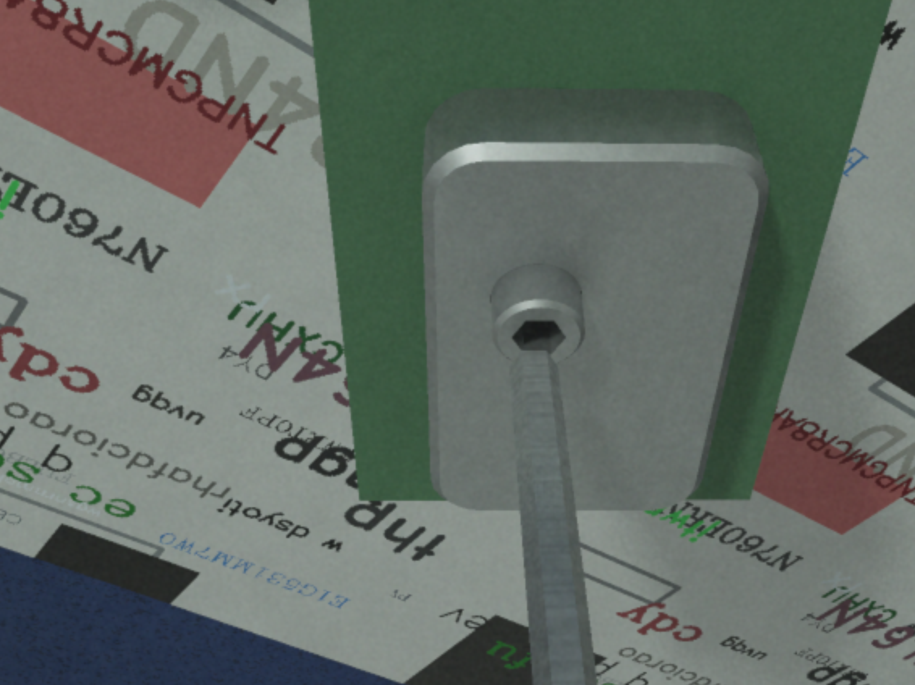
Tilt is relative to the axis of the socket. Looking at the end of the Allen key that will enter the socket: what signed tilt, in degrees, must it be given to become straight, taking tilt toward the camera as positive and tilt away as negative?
5°
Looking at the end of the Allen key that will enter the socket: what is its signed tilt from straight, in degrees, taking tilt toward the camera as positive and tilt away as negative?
-5°
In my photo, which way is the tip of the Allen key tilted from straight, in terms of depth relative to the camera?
Away from the camera
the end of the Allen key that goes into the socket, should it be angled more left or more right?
right
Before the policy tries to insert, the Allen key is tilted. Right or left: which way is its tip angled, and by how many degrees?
Left, 2 degrees
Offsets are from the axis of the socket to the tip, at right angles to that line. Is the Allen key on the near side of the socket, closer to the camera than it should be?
No
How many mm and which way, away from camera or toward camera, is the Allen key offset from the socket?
0.7 mm away from the camera.
